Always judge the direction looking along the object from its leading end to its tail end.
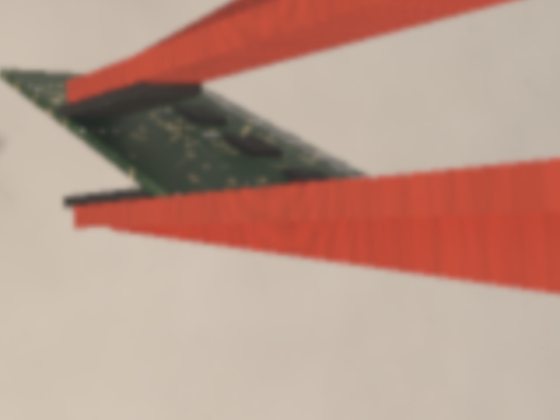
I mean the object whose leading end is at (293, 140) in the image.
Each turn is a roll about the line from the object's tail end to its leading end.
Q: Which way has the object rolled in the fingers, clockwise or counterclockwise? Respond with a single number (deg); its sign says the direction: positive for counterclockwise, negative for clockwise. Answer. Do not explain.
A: 25
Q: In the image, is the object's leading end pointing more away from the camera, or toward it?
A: Away
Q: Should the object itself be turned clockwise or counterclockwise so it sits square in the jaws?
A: Clockwise
